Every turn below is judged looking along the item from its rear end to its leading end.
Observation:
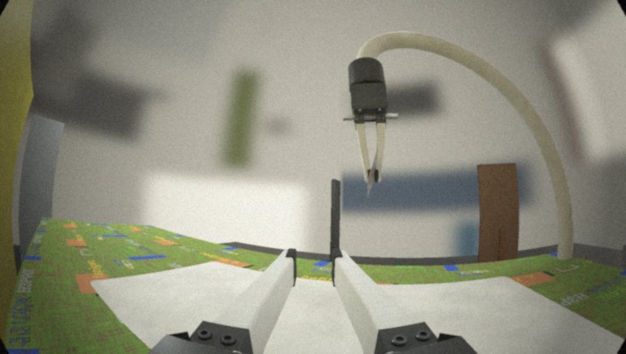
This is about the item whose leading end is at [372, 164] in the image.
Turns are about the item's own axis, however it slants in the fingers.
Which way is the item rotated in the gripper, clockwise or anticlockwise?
Anticlockwise

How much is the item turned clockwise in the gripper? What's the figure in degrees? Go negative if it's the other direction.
-18
